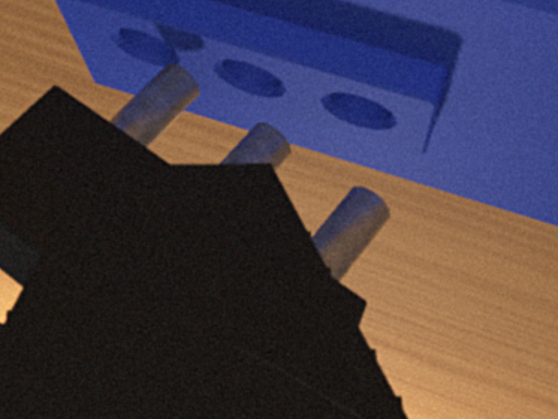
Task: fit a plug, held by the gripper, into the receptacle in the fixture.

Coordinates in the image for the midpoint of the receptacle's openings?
[249, 79]
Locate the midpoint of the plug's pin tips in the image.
[272, 139]
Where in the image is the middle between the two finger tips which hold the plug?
[180, 226]
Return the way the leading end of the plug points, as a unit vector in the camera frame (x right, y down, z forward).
[0.62, -0.63, 0.47]
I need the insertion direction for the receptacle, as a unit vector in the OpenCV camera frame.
[0.35, -0.87, 0.34]
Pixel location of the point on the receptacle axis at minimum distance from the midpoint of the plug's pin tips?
[231, 126]
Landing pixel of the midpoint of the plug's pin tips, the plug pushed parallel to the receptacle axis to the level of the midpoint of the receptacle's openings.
[290, 92]
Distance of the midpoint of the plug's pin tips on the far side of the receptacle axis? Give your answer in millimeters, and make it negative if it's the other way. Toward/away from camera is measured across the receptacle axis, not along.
-1
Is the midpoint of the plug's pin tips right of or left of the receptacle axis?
right
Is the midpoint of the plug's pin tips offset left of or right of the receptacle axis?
right
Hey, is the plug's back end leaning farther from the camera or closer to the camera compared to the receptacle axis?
closer
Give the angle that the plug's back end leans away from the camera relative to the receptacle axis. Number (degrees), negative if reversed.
-11
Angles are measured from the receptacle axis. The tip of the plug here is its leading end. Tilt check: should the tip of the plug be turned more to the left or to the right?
left
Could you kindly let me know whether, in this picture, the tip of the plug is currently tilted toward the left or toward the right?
The tip is tilted toward the right.
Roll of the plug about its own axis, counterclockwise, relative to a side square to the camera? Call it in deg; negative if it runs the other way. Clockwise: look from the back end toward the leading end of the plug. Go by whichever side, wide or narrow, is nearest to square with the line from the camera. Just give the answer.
18
